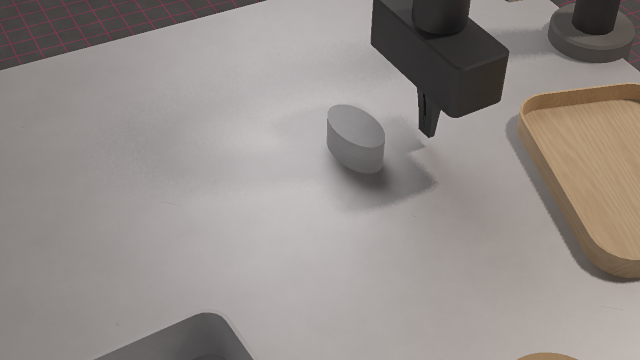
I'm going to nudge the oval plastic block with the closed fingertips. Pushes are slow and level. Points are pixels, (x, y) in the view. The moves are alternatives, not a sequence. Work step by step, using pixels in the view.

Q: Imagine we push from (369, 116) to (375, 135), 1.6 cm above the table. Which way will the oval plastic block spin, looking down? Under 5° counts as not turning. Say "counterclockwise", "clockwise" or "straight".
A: Center of mass: (355, 138)
Looking along the push, its line passes 1.9 cm left of the center of mass.
Pushing on the left turns it clockwise.
Answer: clockwise

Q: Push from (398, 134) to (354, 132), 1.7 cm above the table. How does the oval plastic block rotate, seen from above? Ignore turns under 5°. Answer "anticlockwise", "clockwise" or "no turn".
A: Center of mass: (355, 138)
Looking along the push, its line passes 0.6 cm right of the center of mass.
Pushing on the right turns it counterclockwise.
Answer: anticlockwise

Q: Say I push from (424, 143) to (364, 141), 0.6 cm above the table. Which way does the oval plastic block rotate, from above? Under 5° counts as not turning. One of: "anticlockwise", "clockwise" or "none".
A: Center of mass: (355, 138)
Looking along the push, its line passes 0.8 cm right of the center of mass.
Pushing on the right turns it counterclockwise.
Answer: anticlockwise
